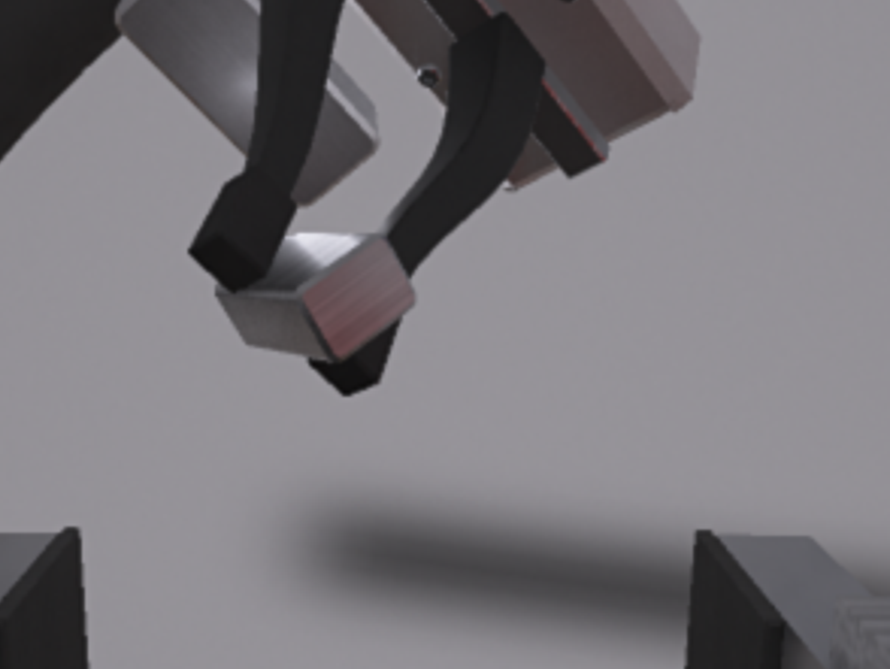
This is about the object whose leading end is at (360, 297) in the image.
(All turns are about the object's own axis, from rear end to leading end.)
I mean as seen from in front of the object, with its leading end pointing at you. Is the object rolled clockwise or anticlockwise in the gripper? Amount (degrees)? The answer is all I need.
clockwise, 16.6°
